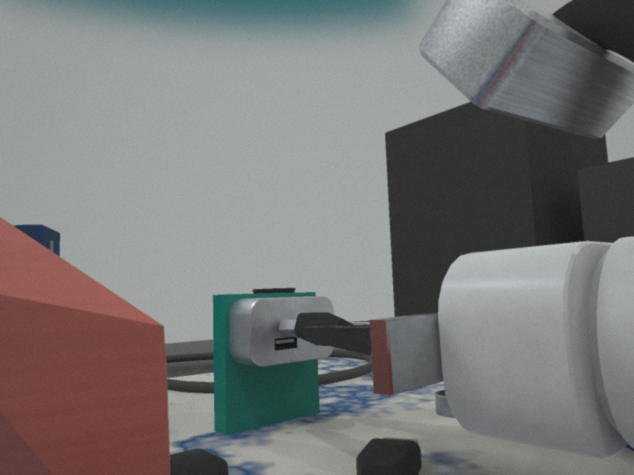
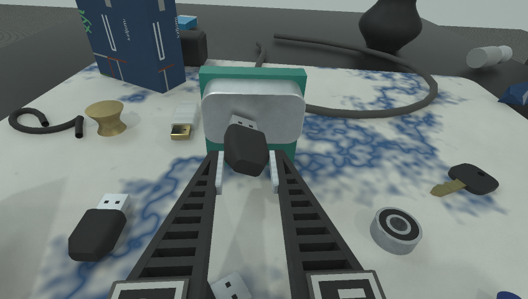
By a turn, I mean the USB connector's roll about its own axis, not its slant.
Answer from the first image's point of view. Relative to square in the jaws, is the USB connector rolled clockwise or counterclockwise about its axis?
clockwise
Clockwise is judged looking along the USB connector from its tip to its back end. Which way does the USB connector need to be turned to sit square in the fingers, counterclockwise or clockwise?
clockwise
